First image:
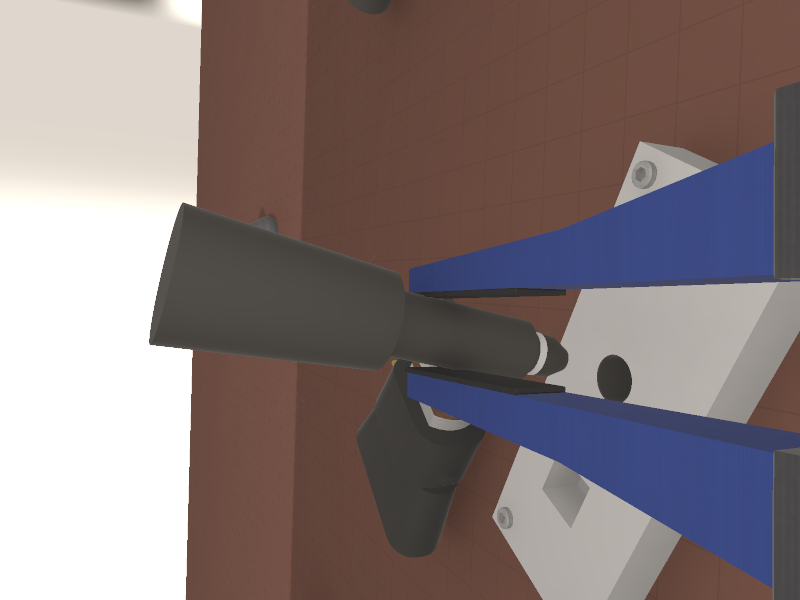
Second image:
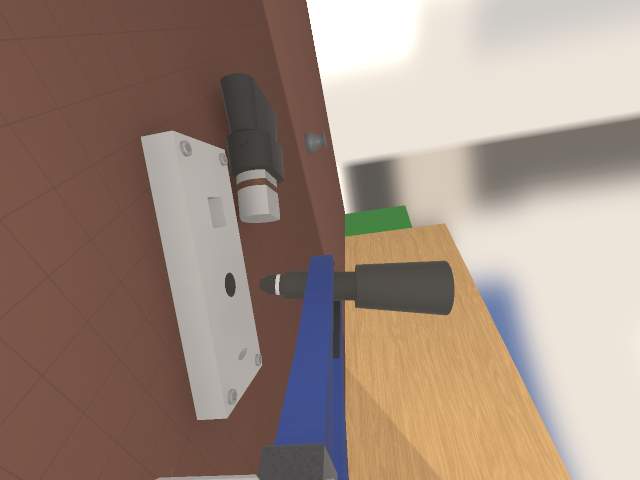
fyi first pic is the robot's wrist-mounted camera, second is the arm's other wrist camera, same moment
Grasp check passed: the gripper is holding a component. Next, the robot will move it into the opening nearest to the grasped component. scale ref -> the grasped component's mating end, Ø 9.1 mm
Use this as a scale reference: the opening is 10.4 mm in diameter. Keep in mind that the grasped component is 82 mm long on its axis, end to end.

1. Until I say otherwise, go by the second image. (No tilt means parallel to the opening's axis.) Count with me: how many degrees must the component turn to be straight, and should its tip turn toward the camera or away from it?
8 degrees, away from the camera.
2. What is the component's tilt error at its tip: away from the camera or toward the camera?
The tip is off by 8° toward the camera.
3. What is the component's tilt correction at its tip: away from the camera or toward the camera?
The tip needs 8° away from the camera.
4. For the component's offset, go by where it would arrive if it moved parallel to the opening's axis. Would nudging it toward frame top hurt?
No
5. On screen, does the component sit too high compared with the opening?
No
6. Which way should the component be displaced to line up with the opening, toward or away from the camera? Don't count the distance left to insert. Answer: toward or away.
toward
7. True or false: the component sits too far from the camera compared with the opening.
True
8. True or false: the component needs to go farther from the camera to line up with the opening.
False
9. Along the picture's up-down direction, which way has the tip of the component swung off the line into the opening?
Upward
